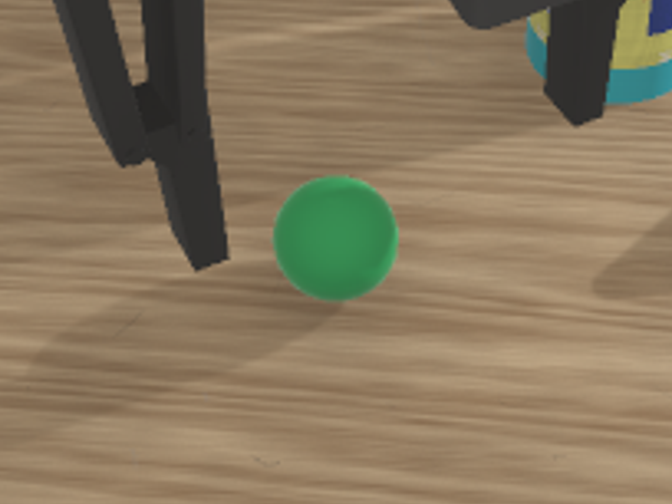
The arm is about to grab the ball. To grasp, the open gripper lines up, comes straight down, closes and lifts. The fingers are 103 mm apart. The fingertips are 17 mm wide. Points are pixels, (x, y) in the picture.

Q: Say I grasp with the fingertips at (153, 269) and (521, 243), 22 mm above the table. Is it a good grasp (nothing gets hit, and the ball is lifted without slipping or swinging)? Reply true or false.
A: true
